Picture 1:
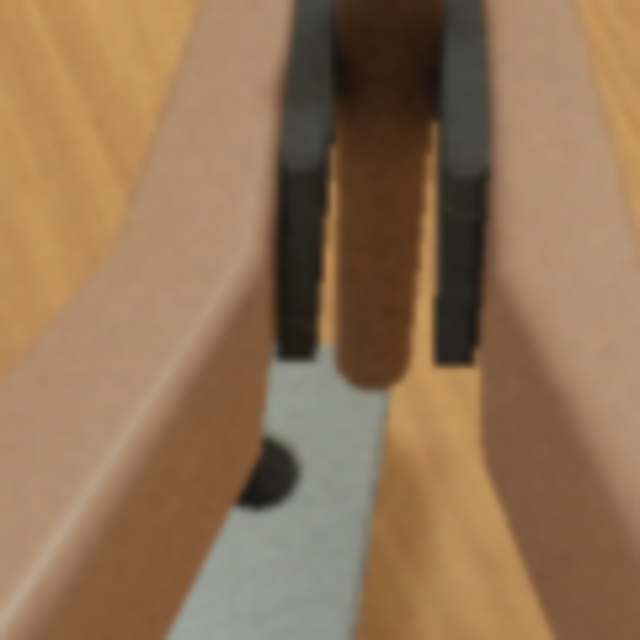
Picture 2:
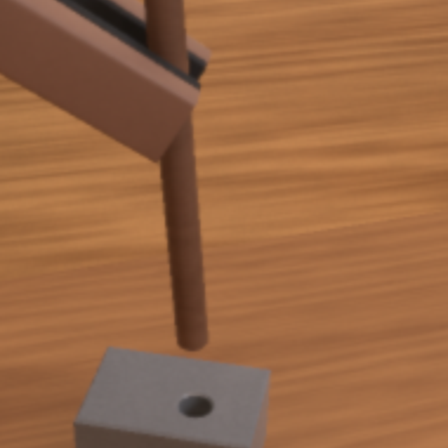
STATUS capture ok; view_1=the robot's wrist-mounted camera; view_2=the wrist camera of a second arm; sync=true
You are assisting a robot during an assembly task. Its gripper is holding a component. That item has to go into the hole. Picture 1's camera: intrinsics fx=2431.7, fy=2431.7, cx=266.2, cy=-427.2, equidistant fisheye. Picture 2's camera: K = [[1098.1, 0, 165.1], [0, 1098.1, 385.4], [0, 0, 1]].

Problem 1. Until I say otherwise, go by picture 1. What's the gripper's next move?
Swing the component's upper end 5° away from the viewer, pivoting on its bottom. Shift the component 8 mm to the left. Then slide it straight in.
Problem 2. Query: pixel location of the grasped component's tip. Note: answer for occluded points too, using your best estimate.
[372, 358]
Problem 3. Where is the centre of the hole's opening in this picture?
[256, 471]
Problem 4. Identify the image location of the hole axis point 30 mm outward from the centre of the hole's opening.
[256, 288]
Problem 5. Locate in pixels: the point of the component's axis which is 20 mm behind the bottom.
[378, 239]
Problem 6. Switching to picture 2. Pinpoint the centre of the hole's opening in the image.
[195, 405]
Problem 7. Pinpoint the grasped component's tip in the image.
[193, 343]
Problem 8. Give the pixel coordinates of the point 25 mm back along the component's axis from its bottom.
[181, 207]
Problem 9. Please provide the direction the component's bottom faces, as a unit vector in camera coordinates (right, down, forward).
[0.08, 0.78, 0.62]
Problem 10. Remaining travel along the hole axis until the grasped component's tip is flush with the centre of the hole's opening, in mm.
20 mm
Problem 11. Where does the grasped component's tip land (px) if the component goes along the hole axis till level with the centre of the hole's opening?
[191, 433]
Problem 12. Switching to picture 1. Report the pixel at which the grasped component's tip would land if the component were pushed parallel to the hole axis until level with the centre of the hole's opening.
[361, 472]
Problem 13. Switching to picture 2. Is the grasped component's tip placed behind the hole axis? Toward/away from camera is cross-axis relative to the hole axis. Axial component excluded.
No
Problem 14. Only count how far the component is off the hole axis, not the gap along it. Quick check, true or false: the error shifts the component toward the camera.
True
